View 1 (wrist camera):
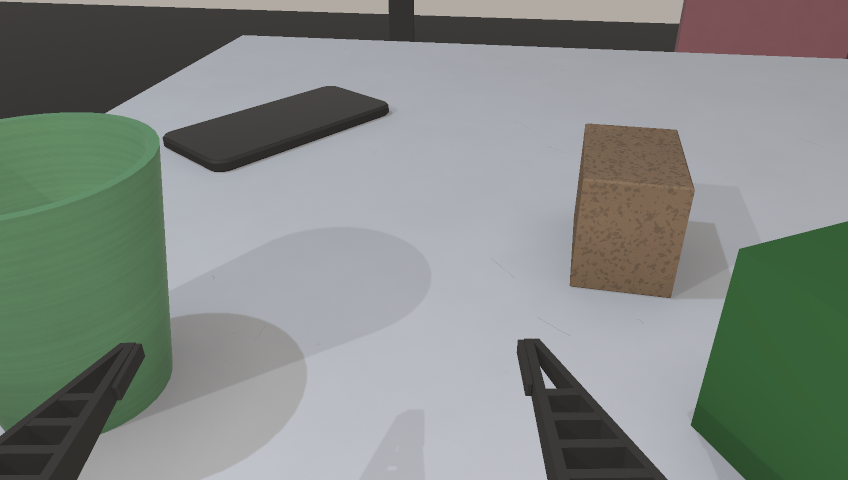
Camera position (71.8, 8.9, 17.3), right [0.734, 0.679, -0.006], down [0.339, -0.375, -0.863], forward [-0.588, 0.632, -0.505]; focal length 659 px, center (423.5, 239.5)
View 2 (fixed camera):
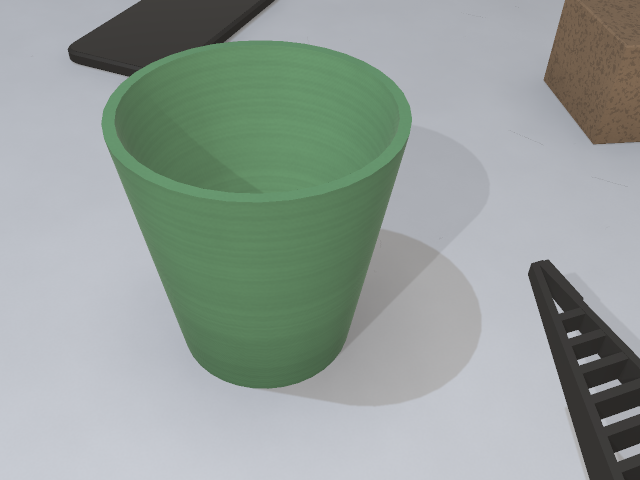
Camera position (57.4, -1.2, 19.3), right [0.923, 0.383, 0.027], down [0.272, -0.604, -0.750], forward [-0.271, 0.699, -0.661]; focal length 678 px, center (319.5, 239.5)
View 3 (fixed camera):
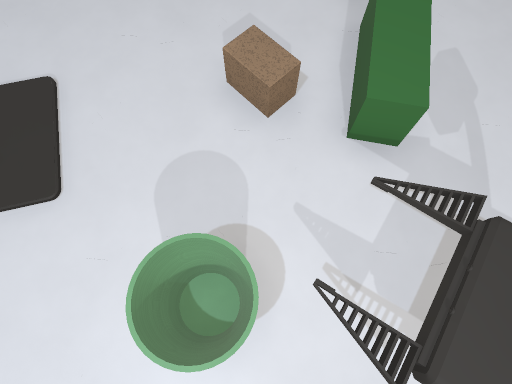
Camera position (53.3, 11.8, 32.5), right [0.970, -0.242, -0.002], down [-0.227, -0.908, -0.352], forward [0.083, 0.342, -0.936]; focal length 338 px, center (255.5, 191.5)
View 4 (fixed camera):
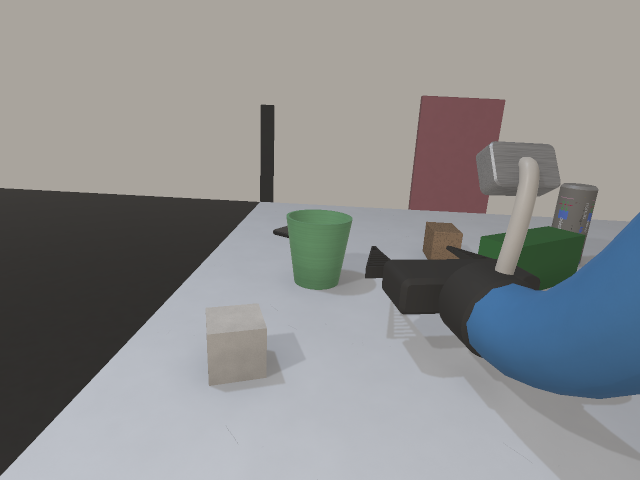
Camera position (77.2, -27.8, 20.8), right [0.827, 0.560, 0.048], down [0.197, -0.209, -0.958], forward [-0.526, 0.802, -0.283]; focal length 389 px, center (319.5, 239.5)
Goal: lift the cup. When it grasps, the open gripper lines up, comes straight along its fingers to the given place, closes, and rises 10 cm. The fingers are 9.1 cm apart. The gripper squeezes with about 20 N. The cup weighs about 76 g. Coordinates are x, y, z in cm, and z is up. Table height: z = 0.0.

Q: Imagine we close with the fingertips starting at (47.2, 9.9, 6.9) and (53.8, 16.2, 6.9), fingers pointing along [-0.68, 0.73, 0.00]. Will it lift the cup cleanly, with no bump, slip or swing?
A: Yes.

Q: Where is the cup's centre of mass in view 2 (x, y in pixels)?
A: (263, 236)
